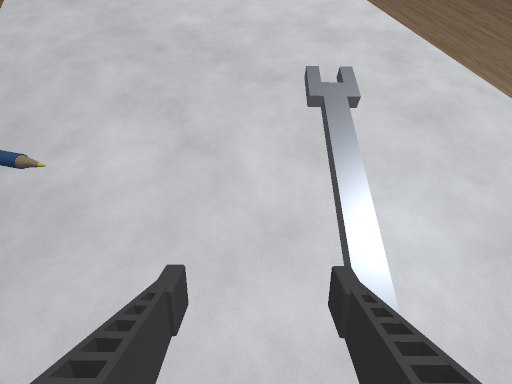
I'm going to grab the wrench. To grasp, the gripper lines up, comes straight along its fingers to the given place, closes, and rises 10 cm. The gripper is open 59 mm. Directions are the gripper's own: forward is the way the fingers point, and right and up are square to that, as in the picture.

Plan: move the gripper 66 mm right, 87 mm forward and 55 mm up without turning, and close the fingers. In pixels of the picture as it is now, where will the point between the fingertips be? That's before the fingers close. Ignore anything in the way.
[355, 135]

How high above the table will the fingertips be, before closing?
36 mm

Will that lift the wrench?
No
